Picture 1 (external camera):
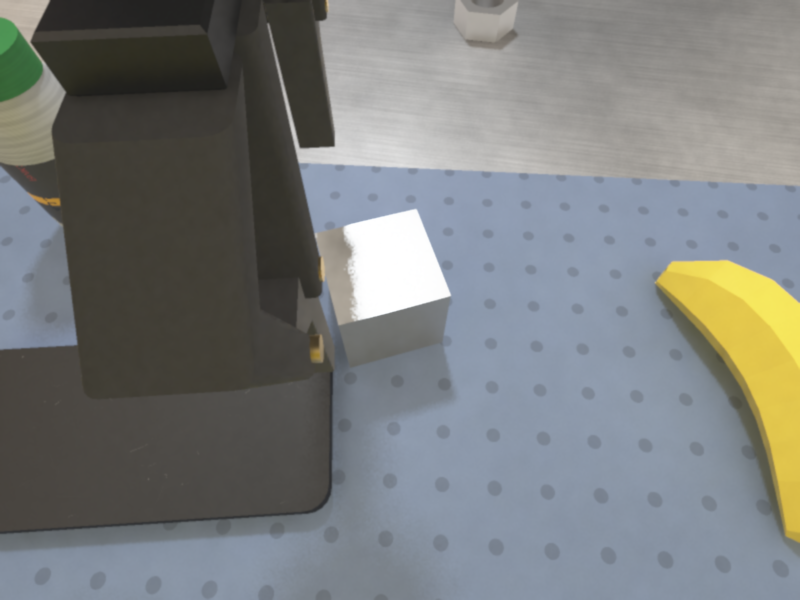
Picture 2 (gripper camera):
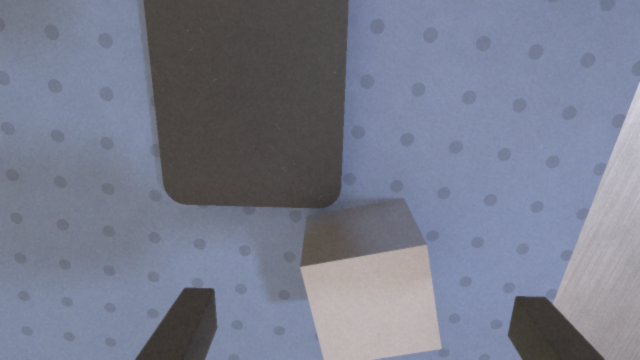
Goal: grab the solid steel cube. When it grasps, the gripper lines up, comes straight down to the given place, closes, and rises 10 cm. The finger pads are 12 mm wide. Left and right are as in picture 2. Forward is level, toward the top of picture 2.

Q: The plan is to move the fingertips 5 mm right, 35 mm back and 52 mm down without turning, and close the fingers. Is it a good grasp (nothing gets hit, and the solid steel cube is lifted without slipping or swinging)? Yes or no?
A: Yes

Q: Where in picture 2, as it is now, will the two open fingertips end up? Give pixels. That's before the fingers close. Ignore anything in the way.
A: (271, 304) and (454, 309)

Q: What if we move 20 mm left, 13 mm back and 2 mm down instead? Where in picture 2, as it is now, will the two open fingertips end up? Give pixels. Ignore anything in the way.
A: (142, 345) and (420, 353)

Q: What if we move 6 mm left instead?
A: (193, 308) and (487, 316)

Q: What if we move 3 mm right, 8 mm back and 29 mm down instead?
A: (250, 273) and (476, 279)
